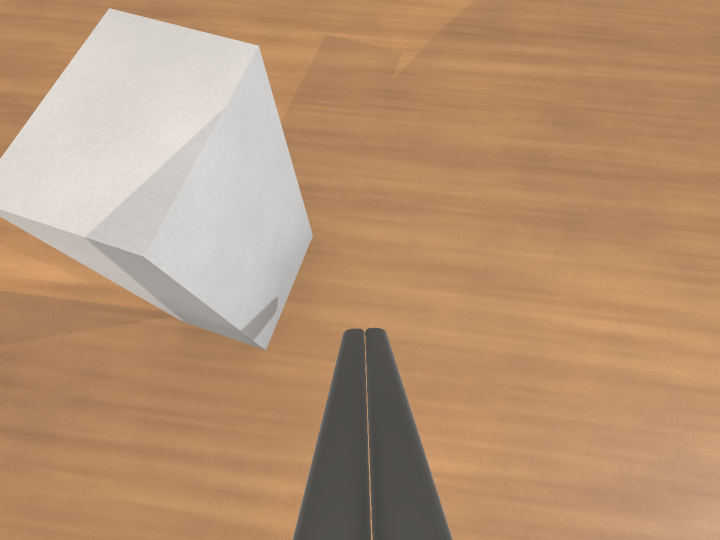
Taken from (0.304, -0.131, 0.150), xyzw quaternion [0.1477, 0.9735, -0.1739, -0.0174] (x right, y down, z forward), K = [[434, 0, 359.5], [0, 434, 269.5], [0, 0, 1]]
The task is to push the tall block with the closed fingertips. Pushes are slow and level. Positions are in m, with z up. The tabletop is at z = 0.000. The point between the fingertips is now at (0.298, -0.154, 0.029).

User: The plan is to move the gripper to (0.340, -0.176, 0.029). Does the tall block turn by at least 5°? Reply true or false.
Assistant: true
